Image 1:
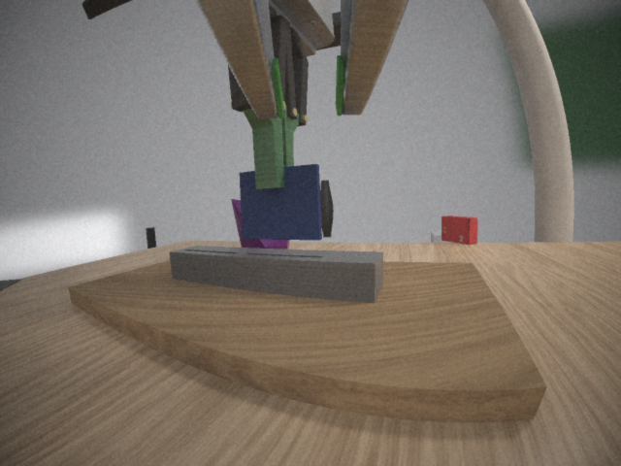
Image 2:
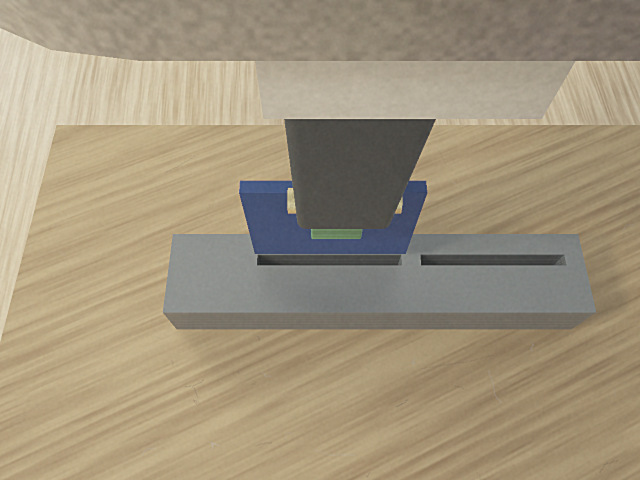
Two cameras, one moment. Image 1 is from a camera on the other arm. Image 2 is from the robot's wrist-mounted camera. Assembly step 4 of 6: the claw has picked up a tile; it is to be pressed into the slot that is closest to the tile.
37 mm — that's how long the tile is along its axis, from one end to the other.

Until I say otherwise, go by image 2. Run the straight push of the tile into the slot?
Yes. It's lined up and straight, so slide it straight in.
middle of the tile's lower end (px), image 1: (279, 239)
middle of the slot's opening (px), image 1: (280, 255)
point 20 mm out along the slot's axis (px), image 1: (278, 217)
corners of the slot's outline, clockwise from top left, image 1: (243, 254), (247, 252), (323, 256), (320, 257)
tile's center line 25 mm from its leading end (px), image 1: (277, 191)
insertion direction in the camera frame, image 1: [0.04, 0.99, 0.12]
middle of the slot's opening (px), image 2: (329, 260)
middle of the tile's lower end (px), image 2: (330, 249)
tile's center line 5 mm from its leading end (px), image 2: (330, 242)
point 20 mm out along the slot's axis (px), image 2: (330, 232)
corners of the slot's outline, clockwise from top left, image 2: (257, 254), (401, 254), (402, 265), (256, 265)
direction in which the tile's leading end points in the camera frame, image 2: [0.00, 0.44, 0.90]
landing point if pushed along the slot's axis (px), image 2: (329, 260)
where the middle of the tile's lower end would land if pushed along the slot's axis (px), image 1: (280, 255)
